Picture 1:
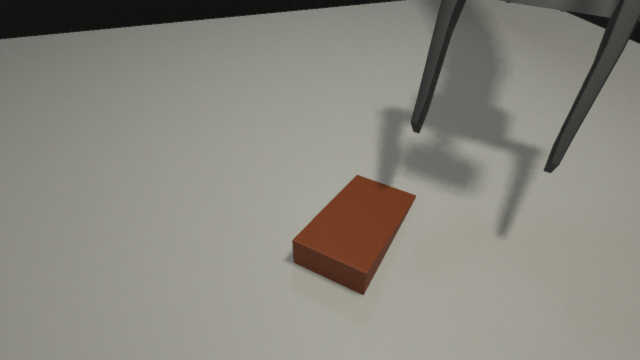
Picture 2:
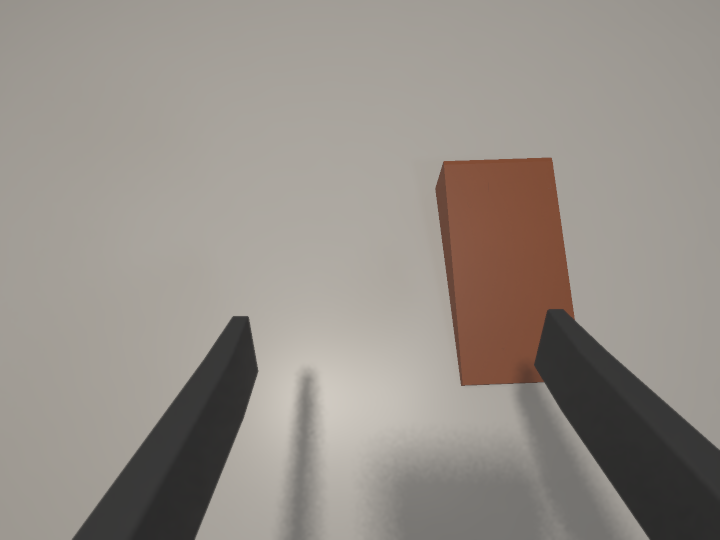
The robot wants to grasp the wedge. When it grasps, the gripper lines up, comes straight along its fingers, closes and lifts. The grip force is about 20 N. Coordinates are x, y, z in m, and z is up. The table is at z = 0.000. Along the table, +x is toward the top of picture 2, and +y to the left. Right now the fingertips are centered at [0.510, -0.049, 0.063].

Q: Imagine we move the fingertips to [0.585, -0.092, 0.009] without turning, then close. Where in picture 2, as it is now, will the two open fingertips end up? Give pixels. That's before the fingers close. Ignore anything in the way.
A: [393, 207] and [557, 203]

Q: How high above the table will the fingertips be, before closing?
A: 0.009 m

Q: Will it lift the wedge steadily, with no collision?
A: Yes.

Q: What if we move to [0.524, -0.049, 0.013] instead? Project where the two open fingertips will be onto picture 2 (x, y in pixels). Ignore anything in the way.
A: [288, 335] and [481, 331]
